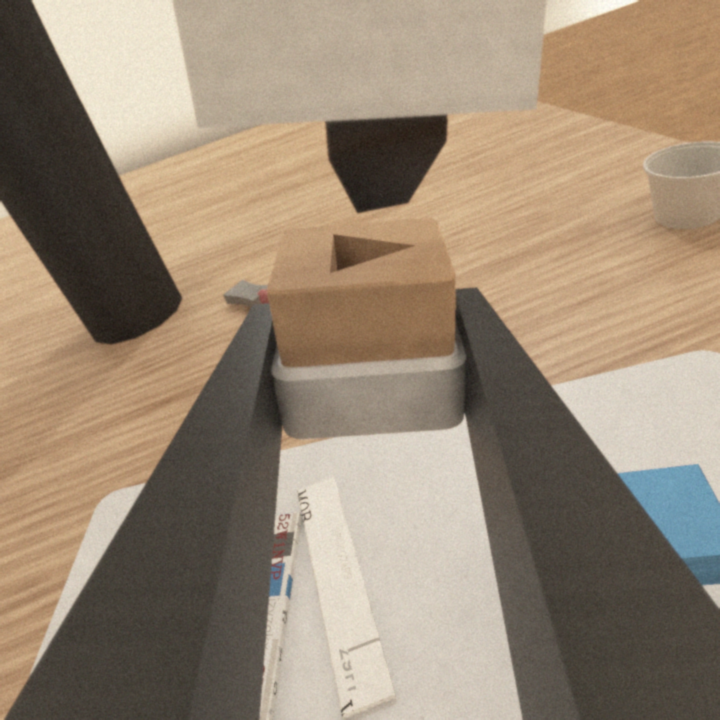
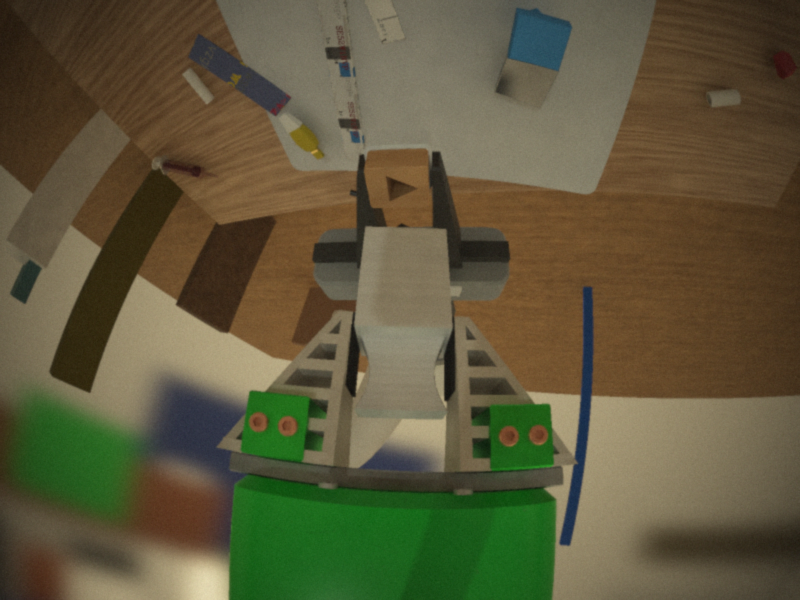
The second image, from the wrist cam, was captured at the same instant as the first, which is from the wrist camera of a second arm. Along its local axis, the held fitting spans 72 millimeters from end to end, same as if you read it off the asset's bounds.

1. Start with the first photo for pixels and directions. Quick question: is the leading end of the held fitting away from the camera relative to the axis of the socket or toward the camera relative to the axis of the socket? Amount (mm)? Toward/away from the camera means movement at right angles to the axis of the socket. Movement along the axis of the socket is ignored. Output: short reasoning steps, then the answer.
The first photo: tip at (375, 204), socket at (359, 250)
The second photo: tip at (405, 228), socket at (397, 188)
Let g be the gap along the axis, d the offset away from the first photo's camera, and s the offset to the right in the first photo
s ≈ 2.4 mm
In the first photo it looks 4.7 mm out along the axis: 0.92 g + 0.39 d - 0.01 s = 4.7
In the second photo it looks 15.3 mm out along the axis: 0.68 g - 0.73 d - 0.11 s = 15.3
Solving: g = 10.2 mm, d = -11.9 mm
Final answer: Toward, 11.9 mm

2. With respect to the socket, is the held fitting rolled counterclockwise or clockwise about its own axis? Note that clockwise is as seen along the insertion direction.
Clockwise

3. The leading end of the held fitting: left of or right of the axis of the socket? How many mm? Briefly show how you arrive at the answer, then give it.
Tip at (375, 204), socket at (359, 250)
Gap along the axis ≈ 10.2 mm
Pushed straight in, it lands at (381, 287)
Its miss has a component of 18.6 px right
Scale that way ≈ 7.75 px/mm
Offset = 18.6 / 7.75 = 2.4 mm
Final answer: Right, 2.4 mm

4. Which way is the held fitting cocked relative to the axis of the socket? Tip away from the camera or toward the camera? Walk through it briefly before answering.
Tip at (375, 204)
10 mm back along its center line: (371, 105)
If it were straight, that would be at (369, 106)
The difference has a component of 0.8 px away from the camera
At about 1.83 px/mm, that's 0.8 / 1.83 = 0.4 mm
Its tail end leans asin(0.4 / 10) = 2° that way, so its tip points toward the camera
Final answer: Toward

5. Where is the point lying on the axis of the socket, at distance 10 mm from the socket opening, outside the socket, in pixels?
(353, 176)

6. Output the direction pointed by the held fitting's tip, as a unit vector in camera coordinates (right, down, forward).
[0.06, 0.85, 0.52]

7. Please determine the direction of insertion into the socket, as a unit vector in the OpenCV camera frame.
[0.08, 0.83, 0.56]

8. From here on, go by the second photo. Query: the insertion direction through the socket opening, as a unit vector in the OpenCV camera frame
[0.04, -0.88, 0.47]

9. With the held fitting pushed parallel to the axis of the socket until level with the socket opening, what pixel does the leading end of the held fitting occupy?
(406, 210)

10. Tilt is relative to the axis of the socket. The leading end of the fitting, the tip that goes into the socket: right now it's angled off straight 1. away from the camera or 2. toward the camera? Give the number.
1

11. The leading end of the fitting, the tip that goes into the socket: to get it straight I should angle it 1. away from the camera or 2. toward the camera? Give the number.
2
